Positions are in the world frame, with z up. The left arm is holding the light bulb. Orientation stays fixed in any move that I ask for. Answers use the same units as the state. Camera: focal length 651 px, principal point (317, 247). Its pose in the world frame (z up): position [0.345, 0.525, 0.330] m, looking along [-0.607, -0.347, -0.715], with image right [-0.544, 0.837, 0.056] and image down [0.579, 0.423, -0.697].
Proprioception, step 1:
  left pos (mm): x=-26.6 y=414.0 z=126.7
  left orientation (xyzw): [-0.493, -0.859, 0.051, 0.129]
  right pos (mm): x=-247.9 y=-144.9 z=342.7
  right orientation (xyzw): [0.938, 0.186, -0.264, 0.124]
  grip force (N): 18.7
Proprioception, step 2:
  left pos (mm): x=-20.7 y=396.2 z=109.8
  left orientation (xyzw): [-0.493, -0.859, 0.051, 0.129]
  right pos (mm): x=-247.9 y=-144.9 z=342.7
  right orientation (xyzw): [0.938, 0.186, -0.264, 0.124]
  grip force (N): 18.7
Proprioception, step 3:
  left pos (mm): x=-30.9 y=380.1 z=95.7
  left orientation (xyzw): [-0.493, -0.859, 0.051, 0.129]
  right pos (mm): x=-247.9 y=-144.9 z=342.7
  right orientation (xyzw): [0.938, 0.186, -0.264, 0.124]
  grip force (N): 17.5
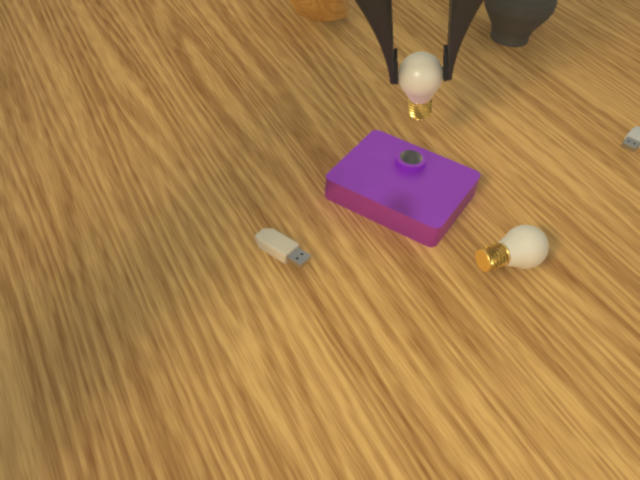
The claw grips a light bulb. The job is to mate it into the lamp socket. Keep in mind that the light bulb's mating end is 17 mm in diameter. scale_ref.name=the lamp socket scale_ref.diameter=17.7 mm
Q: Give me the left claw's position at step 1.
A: x=-26.6 y=414.0 z=126.7
